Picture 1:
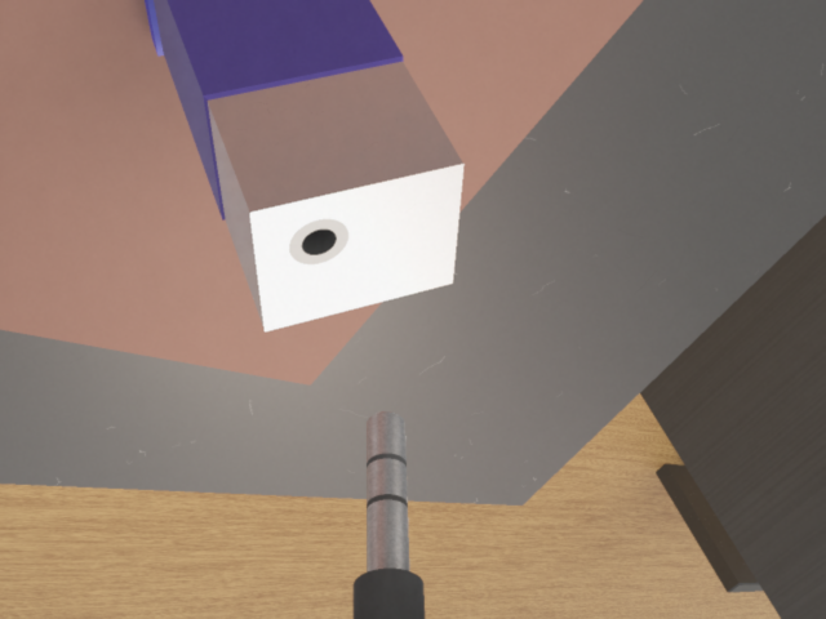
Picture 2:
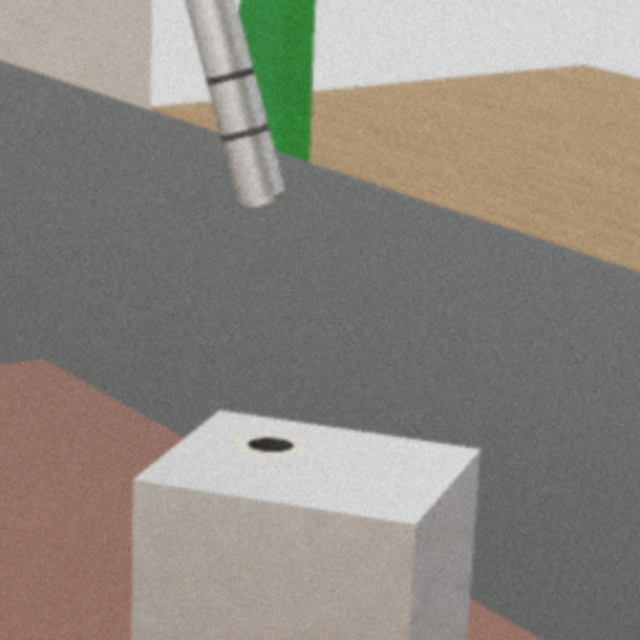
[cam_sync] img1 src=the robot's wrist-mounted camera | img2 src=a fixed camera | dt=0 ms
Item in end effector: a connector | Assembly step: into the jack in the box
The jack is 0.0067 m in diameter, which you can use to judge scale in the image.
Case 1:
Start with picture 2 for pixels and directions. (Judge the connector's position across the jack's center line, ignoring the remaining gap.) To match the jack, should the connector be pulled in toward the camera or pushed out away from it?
Pushed out

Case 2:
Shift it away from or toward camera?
Away

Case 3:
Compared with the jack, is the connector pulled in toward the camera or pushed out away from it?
Pulled in

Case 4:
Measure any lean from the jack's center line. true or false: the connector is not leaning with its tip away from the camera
true

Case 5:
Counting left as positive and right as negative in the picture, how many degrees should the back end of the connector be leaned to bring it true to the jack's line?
-17°

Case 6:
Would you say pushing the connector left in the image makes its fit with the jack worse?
Yes
